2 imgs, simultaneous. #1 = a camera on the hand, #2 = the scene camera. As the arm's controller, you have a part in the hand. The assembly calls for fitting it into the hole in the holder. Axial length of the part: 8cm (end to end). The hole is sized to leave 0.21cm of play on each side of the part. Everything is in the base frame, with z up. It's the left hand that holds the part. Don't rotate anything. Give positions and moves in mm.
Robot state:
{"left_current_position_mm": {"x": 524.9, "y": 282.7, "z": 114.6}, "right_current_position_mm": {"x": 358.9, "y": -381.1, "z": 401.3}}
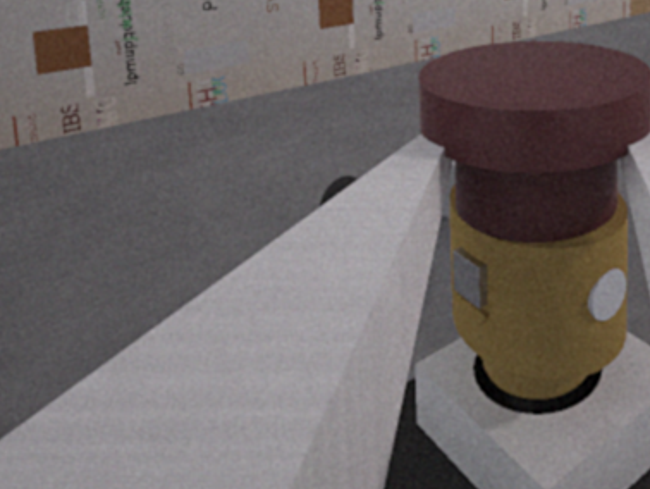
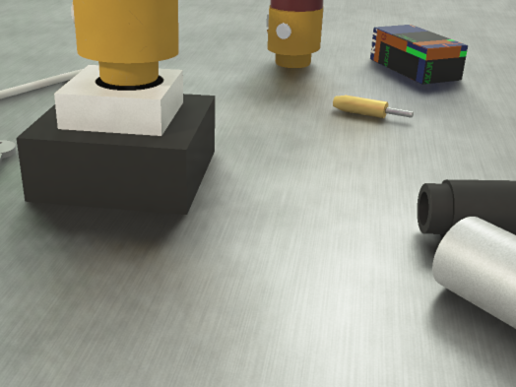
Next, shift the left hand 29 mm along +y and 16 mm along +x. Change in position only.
{"x": 16.0, "y": 29.0, "z": 0.0}
